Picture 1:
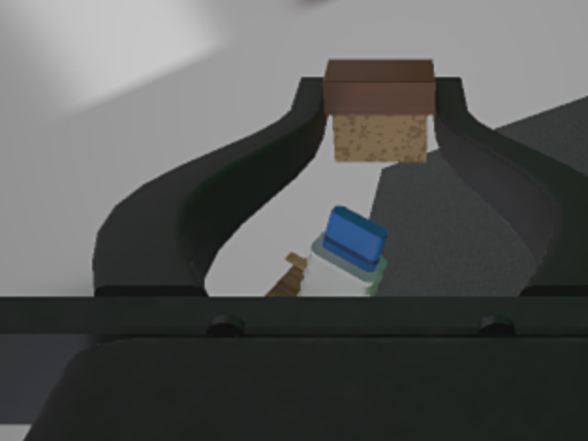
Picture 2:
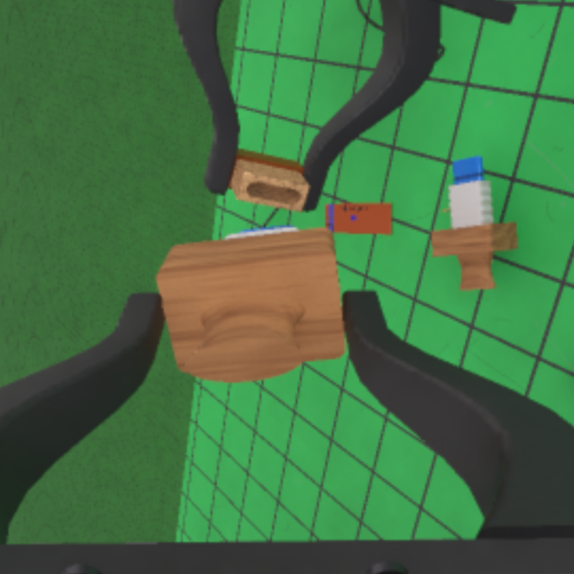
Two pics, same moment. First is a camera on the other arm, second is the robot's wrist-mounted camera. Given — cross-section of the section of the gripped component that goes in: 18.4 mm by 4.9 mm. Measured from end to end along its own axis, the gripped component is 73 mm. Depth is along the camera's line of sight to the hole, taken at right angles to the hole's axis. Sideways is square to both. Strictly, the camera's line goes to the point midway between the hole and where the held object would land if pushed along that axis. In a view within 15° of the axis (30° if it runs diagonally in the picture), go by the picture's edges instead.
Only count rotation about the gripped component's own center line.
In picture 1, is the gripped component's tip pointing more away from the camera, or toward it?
toward
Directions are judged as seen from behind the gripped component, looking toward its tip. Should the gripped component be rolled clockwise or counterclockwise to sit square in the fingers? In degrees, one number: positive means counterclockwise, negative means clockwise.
-8
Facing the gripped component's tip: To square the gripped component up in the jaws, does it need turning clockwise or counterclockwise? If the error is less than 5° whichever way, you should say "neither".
counterclockwise
